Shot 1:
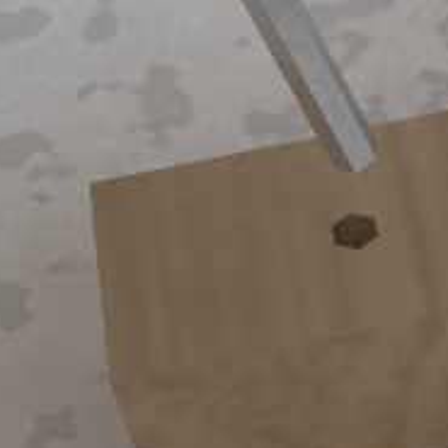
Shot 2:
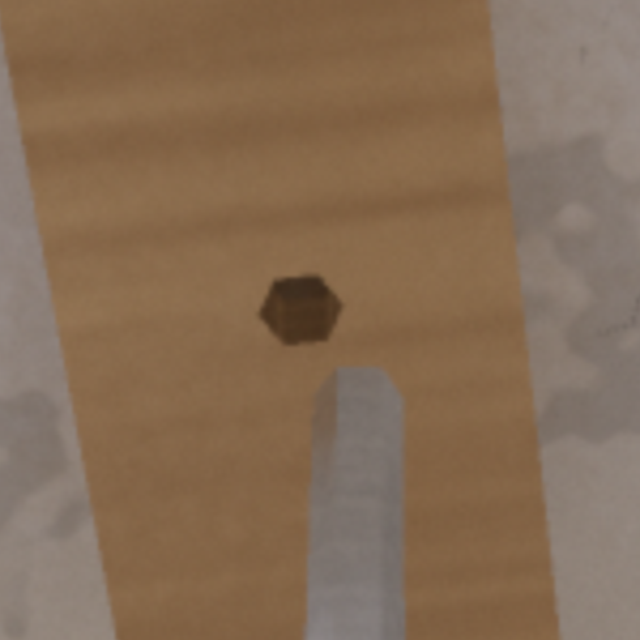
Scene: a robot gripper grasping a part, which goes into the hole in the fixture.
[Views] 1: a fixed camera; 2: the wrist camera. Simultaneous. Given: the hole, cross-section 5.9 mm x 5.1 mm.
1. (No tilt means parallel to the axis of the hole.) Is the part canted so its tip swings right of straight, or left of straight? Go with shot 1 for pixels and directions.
Right

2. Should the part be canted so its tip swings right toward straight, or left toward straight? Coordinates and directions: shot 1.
Left

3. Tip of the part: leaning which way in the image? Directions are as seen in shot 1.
Right

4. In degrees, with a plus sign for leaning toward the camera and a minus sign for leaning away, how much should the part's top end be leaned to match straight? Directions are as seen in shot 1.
+3.4°

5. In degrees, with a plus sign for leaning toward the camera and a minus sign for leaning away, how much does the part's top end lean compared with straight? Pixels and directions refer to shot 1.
-3.4°

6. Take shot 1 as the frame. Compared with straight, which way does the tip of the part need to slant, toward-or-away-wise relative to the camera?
Away from the camera

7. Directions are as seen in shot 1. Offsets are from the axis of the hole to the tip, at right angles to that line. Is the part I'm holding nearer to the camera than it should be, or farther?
It's nearer than it should be.

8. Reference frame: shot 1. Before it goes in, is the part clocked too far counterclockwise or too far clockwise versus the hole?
clockwise

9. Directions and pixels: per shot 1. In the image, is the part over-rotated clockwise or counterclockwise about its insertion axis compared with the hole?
clockwise

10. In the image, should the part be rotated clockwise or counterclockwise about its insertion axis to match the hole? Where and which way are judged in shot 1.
counterclockwise

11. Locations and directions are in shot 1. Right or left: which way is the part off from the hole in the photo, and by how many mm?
Right, 2 mm
